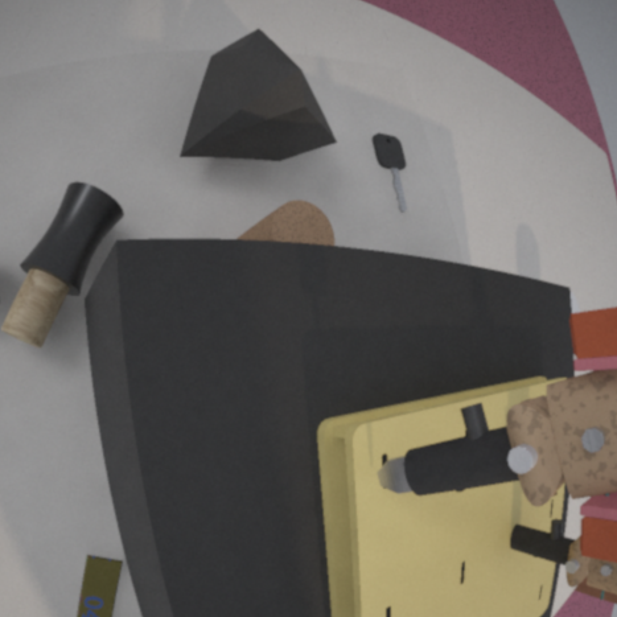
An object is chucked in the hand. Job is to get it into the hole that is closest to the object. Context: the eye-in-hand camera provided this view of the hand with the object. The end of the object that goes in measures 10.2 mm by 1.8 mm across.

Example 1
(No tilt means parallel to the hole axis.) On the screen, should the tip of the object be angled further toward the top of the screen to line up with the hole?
Yes

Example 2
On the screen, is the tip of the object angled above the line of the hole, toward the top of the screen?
No

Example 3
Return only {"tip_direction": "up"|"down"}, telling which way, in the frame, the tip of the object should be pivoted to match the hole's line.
{"tip_direction": "up"}

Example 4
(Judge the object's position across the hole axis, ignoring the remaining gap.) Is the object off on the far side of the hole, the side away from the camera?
No

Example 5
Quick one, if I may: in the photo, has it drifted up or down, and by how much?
Down, 2.6 mm
